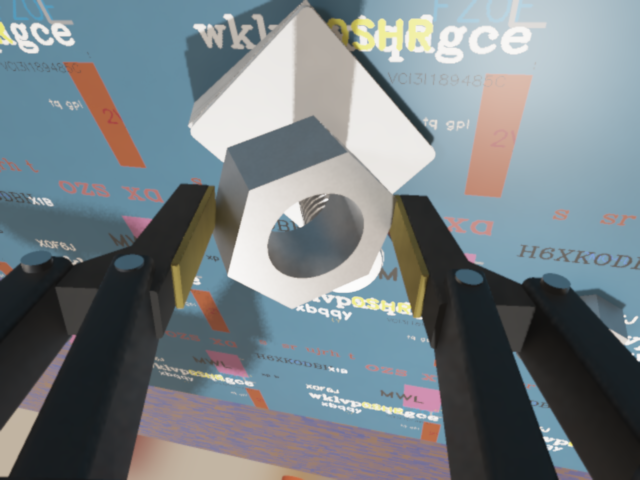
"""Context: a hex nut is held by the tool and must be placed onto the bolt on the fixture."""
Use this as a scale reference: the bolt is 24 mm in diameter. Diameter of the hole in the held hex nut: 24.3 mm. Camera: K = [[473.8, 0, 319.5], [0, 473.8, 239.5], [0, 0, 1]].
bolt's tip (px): [347, 265]
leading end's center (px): [288, 193]
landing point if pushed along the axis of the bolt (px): [287, 182]
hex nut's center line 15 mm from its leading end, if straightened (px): [293, 222]

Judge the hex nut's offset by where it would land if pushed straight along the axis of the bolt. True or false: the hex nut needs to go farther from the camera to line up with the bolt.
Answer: True

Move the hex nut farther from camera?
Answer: Yes

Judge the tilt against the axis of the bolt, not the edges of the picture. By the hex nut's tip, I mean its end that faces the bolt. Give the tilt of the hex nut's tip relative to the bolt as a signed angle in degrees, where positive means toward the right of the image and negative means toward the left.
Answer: -13°

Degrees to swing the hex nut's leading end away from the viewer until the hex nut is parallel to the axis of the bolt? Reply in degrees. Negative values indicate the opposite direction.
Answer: 9

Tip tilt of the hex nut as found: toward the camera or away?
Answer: As found, the tip is tilted 9° toward the camera.
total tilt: 16°
